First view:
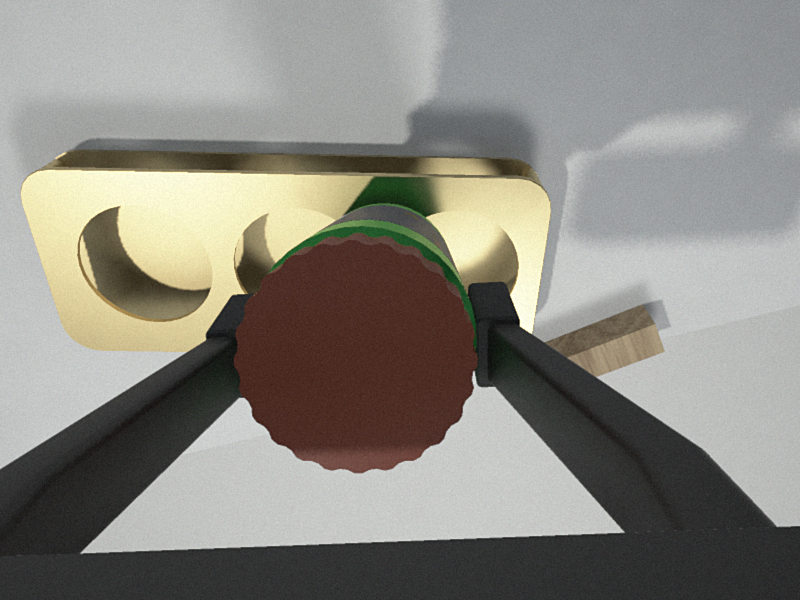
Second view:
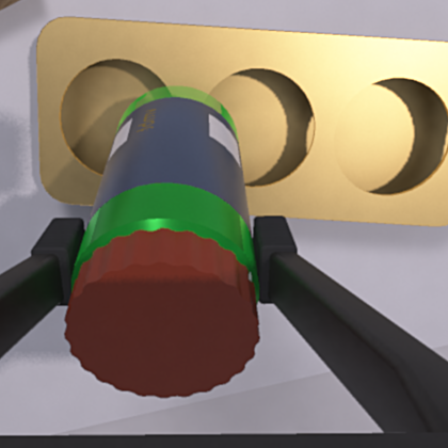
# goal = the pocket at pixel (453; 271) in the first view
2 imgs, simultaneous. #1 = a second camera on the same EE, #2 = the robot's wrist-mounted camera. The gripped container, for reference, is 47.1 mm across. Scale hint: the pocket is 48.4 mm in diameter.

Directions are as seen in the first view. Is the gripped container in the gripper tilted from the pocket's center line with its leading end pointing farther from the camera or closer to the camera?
Farther
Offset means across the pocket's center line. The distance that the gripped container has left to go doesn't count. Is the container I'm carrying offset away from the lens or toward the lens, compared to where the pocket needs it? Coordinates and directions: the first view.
It's offset toward the lens.
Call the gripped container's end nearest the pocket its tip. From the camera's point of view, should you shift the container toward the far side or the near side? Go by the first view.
The far side
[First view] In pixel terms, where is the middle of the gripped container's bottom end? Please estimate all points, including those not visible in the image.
[384, 271]
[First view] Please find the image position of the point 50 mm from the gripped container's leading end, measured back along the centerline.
[374, 302]
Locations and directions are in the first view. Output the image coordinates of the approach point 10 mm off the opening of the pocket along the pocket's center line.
[455, 285]
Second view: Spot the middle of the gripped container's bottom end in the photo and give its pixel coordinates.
[177, 142]
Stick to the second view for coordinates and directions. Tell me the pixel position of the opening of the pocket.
[118, 120]
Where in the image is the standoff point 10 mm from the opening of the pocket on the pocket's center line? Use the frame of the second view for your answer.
[114, 123]
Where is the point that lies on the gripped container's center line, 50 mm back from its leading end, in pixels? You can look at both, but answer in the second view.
[172, 213]
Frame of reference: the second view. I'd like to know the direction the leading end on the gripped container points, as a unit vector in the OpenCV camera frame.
[0.00, -0.58, 0.82]
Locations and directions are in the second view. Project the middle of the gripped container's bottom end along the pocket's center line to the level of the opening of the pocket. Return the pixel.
[178, 139]
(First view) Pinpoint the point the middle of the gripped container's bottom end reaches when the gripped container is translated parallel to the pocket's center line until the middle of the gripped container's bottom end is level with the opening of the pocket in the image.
[385, 256]
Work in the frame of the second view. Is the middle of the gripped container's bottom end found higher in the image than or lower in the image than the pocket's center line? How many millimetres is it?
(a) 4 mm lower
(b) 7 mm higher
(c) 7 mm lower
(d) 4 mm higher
c
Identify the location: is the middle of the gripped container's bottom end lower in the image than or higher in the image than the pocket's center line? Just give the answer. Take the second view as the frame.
Lower
